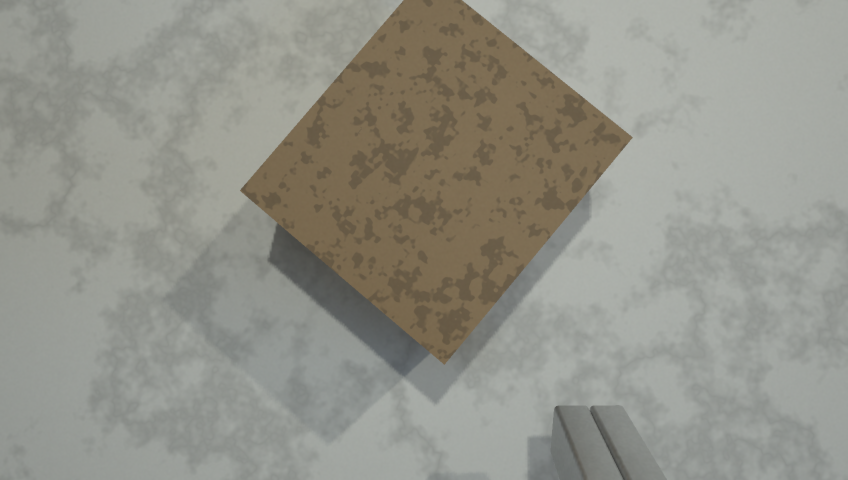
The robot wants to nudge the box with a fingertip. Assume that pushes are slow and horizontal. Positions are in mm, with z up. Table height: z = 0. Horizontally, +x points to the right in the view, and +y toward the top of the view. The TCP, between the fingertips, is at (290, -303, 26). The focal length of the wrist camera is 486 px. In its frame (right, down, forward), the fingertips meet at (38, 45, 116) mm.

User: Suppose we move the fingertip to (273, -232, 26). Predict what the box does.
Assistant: It slides, and turns counterclockwise by about 30° (seen from above).

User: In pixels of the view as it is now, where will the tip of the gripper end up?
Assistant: (510, 135)

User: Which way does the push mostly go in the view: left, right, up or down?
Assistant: up

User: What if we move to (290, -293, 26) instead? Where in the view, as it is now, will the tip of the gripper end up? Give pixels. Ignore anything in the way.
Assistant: (584, 386)
